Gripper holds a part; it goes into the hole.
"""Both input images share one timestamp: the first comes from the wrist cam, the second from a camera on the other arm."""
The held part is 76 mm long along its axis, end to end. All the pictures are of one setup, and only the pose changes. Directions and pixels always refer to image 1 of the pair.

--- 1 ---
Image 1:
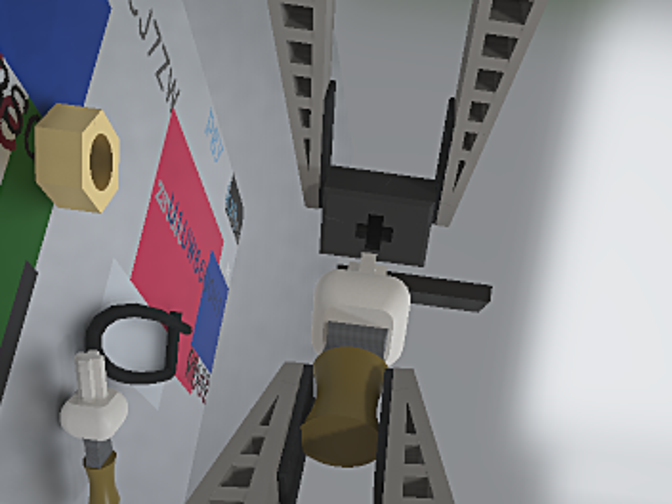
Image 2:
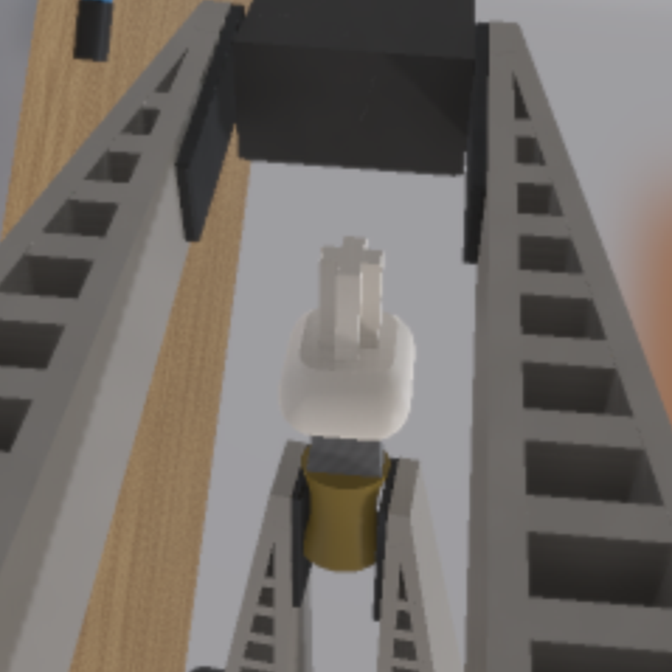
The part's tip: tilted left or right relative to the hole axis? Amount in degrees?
0.0°
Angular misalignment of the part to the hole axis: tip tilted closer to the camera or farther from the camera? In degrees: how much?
0.0°
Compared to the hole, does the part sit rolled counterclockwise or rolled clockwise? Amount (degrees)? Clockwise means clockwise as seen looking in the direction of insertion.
0.0°
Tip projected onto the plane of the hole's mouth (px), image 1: (373, 233)
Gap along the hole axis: 24.9 mm

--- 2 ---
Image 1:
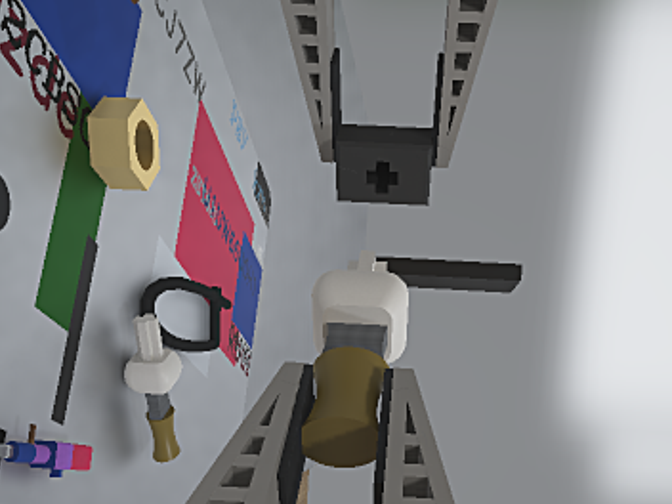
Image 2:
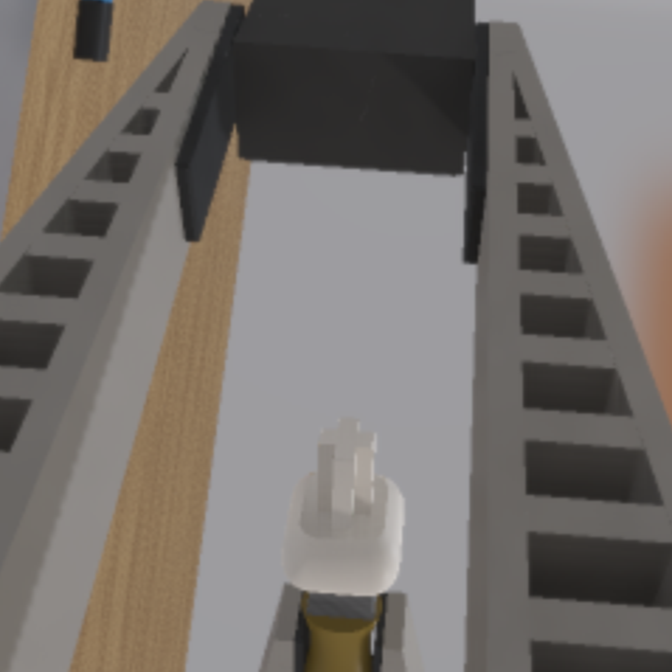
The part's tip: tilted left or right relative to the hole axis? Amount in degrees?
0.0°
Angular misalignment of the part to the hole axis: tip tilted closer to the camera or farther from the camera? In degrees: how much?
0.0°
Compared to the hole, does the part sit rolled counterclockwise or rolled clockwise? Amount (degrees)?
0.0°
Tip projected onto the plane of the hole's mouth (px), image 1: (382, 177)
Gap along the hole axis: 69.0 mm

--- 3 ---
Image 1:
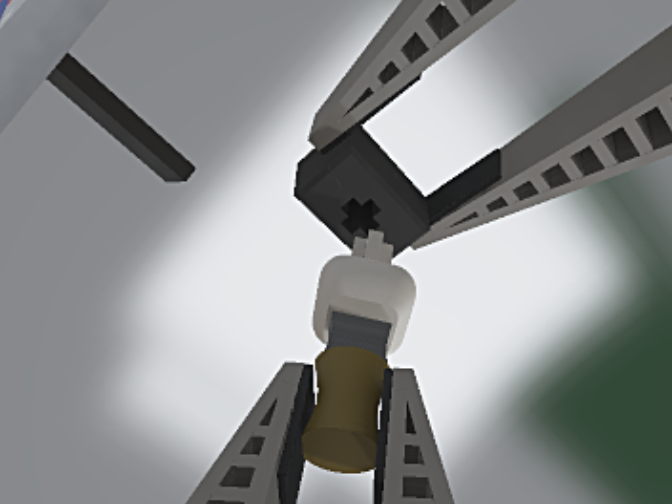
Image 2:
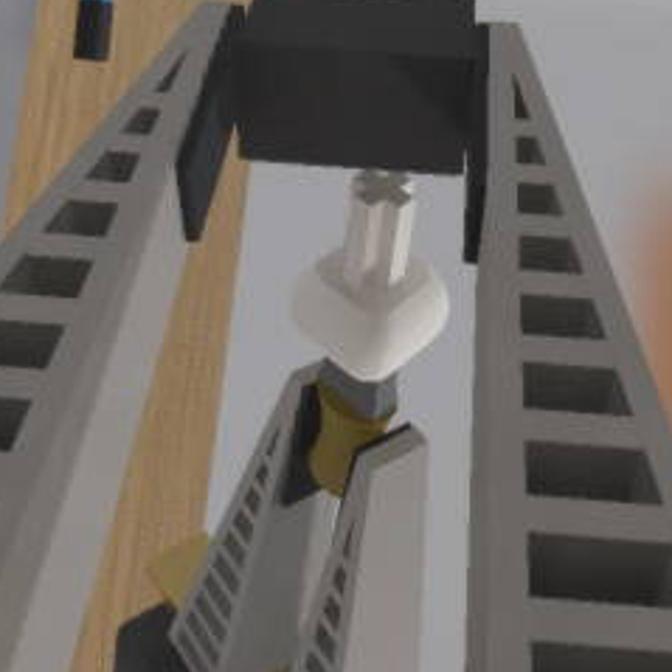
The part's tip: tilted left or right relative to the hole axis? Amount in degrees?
Right, 6.2°
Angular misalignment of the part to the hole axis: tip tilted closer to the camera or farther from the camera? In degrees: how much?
Closer, 0.2°
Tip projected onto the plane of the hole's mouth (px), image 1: (372, 227)
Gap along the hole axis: 10.1 mm
